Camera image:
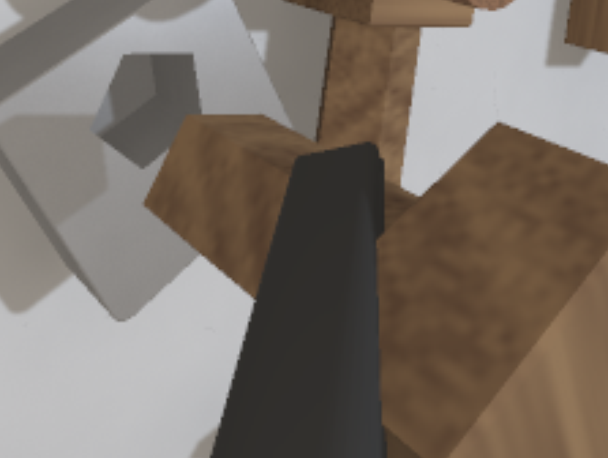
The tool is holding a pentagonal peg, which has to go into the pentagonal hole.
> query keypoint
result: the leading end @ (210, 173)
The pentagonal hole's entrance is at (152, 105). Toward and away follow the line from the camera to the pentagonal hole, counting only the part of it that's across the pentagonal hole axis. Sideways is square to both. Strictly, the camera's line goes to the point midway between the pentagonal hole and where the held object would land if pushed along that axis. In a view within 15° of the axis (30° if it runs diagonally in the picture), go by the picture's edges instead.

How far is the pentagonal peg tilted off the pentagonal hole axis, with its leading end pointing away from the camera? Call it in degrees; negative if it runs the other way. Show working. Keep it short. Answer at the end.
If it were straight, the pentagonal peg would be seen about 38° from end-on
It's seen about 39° from end-on
Its rear end leans 39 - 38 = 1° farther from the camera, so its leading end points closer to the camera
So: -1

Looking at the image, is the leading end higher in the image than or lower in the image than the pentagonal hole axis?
Lower

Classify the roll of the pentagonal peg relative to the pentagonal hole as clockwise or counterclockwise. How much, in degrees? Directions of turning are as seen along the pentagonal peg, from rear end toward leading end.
Clockwise, 4°

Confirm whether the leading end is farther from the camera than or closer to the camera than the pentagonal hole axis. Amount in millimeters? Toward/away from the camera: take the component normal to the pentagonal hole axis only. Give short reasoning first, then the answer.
Leading end at (210, 173), pentagonal hole at (152, 105)
Gap along the axis ≈ 39.5 mm
Pushed straight in, it lands at (131, 121)
Its miss has a component of 8.4 px closer to the camera
Scale that way ≈ 3.31 px/mm
Offset = 8.4 / 3.31 = 2.5 mm
So: Closer, 2.5 mm

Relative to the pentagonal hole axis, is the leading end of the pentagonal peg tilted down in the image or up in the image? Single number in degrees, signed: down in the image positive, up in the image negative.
-1

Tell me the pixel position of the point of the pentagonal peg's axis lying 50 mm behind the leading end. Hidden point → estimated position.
(361, 276)

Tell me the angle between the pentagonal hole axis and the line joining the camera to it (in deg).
32°

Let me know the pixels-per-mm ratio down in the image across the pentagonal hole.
4.1

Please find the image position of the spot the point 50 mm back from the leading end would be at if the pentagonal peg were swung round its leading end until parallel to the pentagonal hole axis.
(359, 271)

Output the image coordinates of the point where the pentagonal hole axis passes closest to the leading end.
(232, 153)
